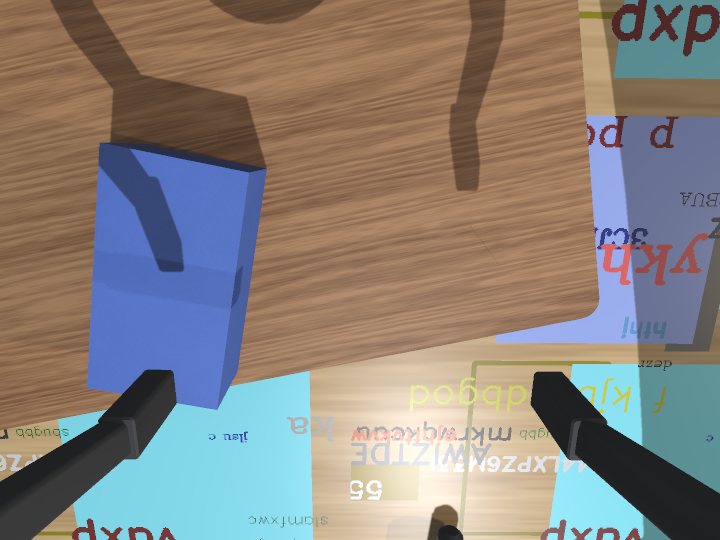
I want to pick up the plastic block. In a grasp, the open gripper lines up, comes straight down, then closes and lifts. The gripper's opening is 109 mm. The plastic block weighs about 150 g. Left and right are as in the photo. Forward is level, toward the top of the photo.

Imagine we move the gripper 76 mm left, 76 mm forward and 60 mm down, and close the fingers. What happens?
It slips out as the fingers close.
